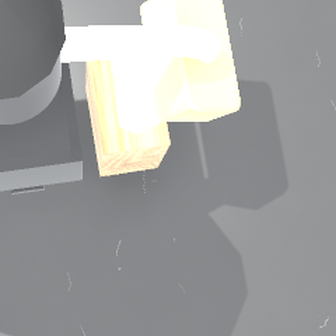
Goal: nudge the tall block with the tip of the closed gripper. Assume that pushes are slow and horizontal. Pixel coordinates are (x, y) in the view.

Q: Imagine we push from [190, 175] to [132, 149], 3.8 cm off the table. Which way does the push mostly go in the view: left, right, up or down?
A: left

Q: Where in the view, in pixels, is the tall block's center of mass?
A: [124, 113]

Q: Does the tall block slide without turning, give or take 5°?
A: No.
